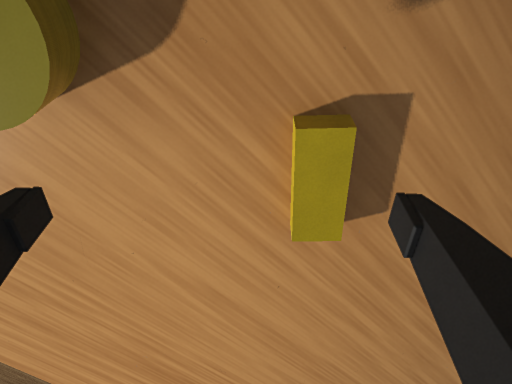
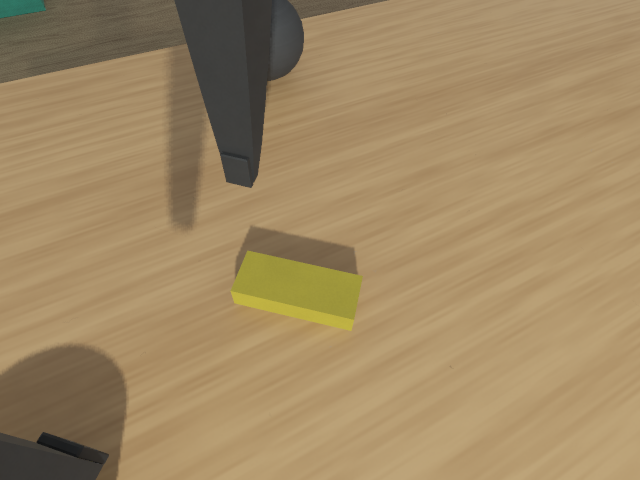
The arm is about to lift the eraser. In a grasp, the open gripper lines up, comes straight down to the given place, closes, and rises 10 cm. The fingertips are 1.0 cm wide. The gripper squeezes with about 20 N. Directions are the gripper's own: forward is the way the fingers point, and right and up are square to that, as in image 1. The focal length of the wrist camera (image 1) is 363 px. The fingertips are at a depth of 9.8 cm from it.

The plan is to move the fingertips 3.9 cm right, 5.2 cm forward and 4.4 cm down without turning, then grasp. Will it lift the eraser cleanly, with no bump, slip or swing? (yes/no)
yes

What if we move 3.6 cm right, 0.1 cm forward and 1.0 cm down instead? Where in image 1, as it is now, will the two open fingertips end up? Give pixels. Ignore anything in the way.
(184, 229) and (505, 234)

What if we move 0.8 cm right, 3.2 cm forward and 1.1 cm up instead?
(109, 118) and (394, 122)

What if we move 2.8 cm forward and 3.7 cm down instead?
(112, 233) and (348, 237)

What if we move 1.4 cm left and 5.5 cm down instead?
(58, 325) and (318, 329)

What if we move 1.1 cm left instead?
(9, 201) and (351, 206)

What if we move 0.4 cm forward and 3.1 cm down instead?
(84, 268) and (366, 273)
